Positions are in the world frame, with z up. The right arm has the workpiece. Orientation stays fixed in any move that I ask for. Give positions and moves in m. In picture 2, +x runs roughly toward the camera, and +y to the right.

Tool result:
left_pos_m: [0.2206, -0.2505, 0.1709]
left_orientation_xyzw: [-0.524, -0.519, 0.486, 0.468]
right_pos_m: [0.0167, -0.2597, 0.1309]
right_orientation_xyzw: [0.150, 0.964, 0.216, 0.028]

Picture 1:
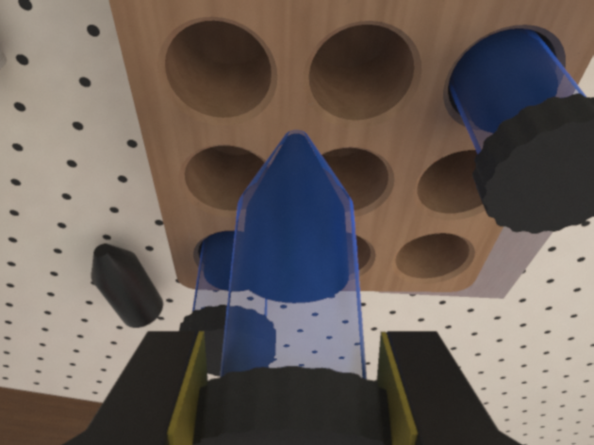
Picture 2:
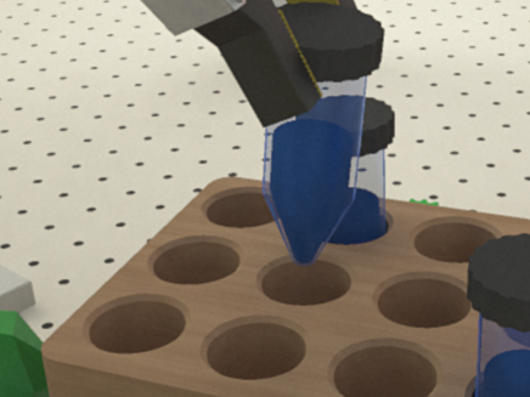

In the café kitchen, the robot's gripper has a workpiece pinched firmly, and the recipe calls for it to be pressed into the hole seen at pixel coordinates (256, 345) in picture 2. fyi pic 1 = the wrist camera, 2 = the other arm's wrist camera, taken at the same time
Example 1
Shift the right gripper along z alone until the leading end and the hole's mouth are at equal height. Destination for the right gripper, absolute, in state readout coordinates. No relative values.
[0.0167, -0.2597, 0.1124]
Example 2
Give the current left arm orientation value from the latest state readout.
[-0.524, -0.519, 0.486, 0.468]
